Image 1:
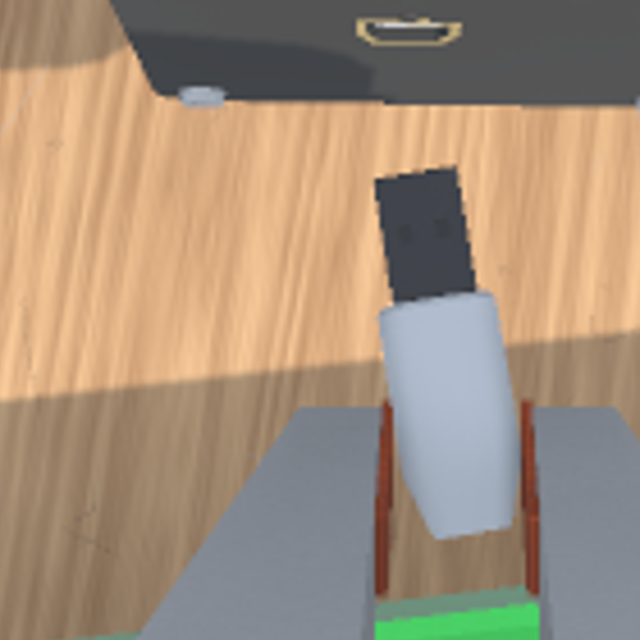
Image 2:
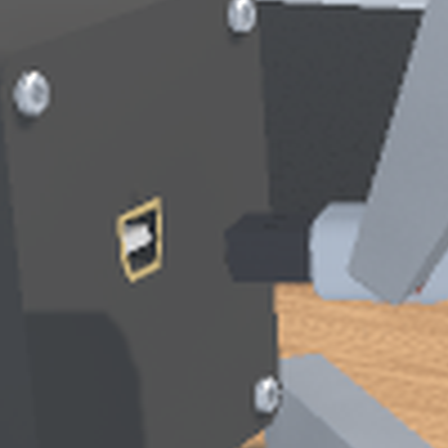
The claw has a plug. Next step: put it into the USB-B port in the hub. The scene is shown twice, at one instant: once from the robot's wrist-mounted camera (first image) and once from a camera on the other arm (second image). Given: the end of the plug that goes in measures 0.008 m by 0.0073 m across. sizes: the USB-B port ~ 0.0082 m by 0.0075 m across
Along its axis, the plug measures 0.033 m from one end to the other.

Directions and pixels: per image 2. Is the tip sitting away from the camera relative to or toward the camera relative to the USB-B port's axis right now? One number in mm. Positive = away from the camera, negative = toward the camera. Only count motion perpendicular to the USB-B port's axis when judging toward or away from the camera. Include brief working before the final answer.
Image 2: tip at (236, 247), USB-B port at (141, 241)
Image 1: tip at (415, 177), USB-B port at (407, 32)
Let g be the gap along the axis, d the offset away from image 2's camera, and s the offset downward in image 2
s ≈ -0.4 mm
In image 2 it looks 12.5 mm out along the axis: 0.85 g + 0.53 d = 12.5
In image 1 it looks 0.9 mm across the axis (right is positive): 0.94 d - 0.34 s = 0.9
Solving: g = 14.2 mm, d = 0.8 mm
Answer: 0.8
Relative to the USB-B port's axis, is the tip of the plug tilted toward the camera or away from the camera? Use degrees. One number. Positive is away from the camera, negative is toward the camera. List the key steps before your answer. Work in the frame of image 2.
If it were straight, the plug would be seen about 60° from end-on
It's seen about 70° from end-on
Its back end leans 70 - 60 = 10° away from the camera, so its tip points toward the camera
Answer: -10
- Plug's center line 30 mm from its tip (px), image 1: (467, 497)
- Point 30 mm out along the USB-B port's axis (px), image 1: (403, 345)
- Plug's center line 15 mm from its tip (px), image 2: (345, 251)
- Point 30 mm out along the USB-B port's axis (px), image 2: (340, 260)
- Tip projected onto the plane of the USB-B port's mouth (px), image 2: (145, 239)
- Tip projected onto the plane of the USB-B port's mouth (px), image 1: (417, 32)
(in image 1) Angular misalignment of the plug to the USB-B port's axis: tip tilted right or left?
Left
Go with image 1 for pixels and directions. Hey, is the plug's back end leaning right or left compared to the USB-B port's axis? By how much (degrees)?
Right, 10 degrees
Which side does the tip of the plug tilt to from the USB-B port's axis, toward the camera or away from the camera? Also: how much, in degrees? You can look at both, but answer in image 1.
0 degrees
